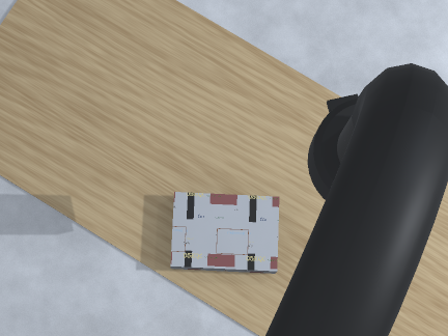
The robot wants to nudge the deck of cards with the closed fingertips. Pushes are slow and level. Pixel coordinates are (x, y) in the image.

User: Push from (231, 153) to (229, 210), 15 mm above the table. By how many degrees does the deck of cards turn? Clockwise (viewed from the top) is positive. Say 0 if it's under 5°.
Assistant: 0
